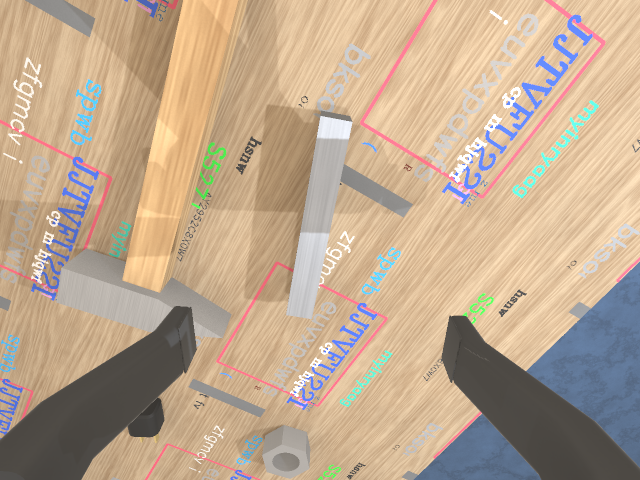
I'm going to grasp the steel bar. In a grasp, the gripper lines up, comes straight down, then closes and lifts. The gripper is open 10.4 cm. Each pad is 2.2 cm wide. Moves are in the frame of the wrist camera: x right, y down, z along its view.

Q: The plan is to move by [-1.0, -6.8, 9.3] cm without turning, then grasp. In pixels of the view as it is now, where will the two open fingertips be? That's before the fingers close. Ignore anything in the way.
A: [224, 192] and [384, 197]

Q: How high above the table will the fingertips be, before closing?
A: 1.1 cm

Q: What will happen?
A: It's held firmly, and lifts cleanly.
